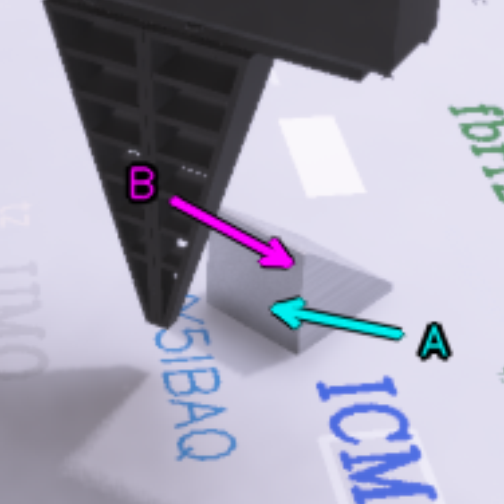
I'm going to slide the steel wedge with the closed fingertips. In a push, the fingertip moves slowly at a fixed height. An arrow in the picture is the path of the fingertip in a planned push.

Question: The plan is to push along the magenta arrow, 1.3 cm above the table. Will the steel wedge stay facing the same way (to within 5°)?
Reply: No.
